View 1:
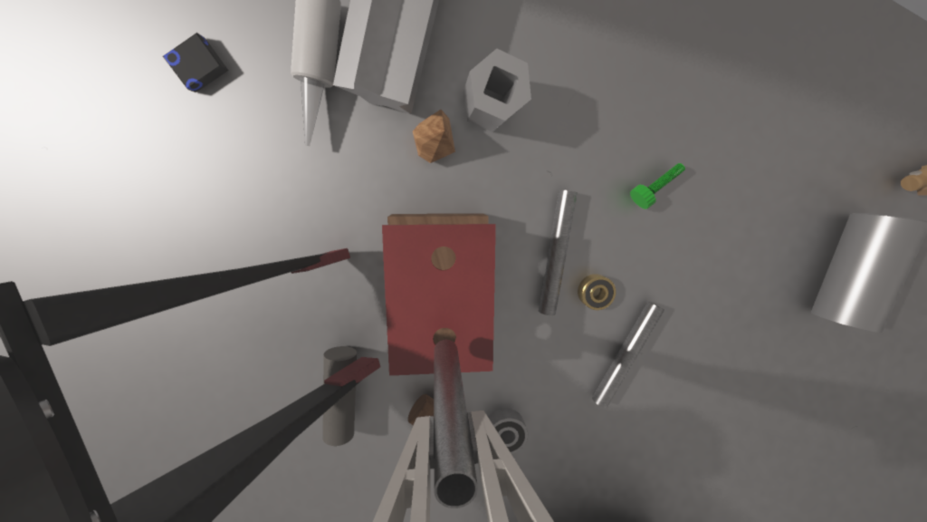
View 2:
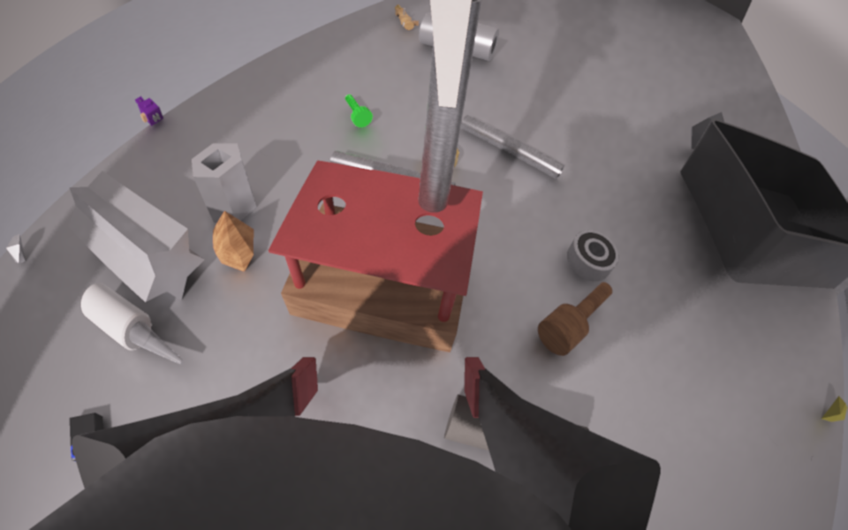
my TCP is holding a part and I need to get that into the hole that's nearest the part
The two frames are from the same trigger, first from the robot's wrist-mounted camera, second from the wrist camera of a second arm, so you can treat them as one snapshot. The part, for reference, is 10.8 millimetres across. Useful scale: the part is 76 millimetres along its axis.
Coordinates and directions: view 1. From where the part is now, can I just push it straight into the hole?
Yes. It's lined up and straight, so push it straight in.
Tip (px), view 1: [445, 350]
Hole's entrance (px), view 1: [444, 338]
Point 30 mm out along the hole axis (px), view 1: [447, 370]
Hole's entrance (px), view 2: [429, 224]
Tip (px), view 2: [433, 201]
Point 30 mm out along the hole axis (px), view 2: [437, 166]
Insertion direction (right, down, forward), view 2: [-0.08, 0.57, 0.82]
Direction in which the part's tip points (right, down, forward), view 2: [-0.07, 0.57, 0.82]
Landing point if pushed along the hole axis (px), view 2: [429, 223]
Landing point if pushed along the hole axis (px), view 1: [444, 338]
